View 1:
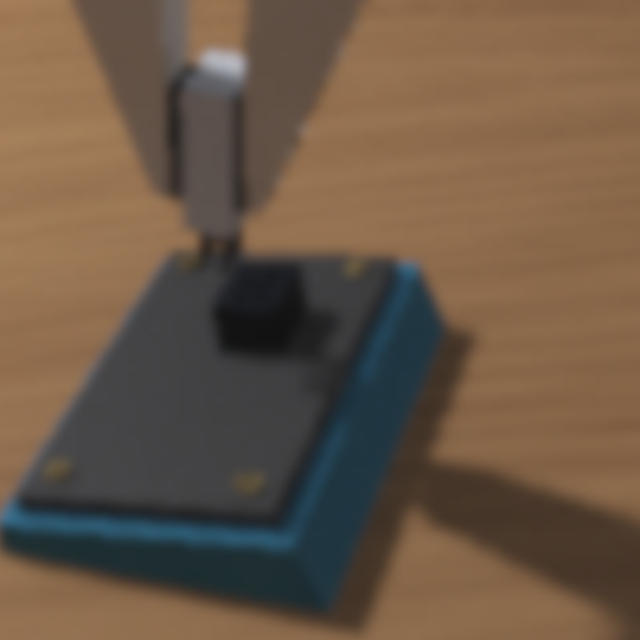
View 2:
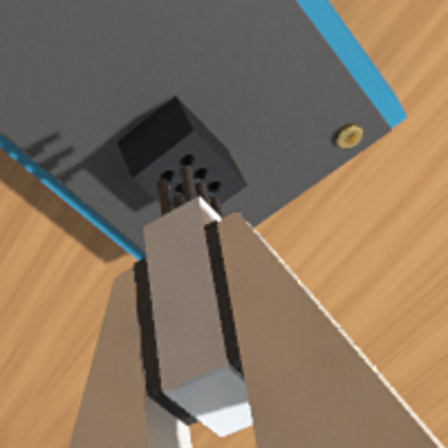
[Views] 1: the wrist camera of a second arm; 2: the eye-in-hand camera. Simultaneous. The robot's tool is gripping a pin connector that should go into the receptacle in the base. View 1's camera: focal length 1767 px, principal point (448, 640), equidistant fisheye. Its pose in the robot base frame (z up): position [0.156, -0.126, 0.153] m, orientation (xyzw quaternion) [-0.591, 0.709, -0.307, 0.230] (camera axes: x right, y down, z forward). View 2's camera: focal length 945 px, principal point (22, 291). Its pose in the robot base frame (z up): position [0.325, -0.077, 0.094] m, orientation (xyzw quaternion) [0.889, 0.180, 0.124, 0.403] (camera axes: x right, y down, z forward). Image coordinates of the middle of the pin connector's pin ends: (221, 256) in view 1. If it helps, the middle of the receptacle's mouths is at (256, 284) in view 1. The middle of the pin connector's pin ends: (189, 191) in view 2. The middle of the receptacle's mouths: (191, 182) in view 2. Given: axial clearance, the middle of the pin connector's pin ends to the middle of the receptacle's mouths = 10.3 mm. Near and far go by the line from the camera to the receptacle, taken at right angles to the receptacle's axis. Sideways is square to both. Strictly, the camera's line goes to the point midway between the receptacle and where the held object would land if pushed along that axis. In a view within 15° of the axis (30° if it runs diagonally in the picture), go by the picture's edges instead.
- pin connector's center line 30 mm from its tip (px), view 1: (220, 89)
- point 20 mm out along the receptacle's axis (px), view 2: (237, 278)
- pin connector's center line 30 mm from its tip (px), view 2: (220, 382)
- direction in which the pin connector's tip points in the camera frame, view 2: [0.00, -0.76, 0.65]
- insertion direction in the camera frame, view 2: [-0.17, -0.69, 0.70]
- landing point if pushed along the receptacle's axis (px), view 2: (166, 145)
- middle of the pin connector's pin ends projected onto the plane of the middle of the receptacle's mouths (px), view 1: (232, 311)

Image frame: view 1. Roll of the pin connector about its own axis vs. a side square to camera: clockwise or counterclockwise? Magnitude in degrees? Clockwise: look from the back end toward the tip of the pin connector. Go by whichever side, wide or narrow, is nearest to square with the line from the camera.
Unclear from this view: somewhere between 34.0° clockwise and 20.0° counterclockwise. I'd look again from closer, or from another side.

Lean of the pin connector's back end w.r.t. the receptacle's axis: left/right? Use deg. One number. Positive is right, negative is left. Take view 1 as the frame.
+8.2

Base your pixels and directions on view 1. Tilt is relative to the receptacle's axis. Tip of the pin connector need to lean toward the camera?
Yes

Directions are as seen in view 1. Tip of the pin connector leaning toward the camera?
No

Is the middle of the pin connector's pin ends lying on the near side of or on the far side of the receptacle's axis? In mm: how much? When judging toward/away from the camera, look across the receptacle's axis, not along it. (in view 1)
near side, 7 mm

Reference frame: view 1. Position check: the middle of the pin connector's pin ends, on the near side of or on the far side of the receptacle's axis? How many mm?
near side, 7 mm

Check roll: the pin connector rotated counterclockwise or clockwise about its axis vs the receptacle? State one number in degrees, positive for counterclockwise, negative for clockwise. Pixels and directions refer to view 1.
-0.7
